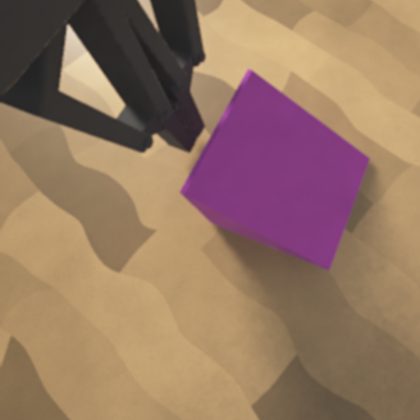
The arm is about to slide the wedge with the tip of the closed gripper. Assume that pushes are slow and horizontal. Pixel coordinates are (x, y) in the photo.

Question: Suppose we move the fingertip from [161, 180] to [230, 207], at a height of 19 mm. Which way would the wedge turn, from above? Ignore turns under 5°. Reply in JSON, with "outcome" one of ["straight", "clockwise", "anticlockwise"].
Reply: {"outcome": "anticlockwise"}

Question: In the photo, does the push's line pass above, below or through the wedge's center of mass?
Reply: Below it

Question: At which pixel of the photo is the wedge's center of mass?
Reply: [273, 172]

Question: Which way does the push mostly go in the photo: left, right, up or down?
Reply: right
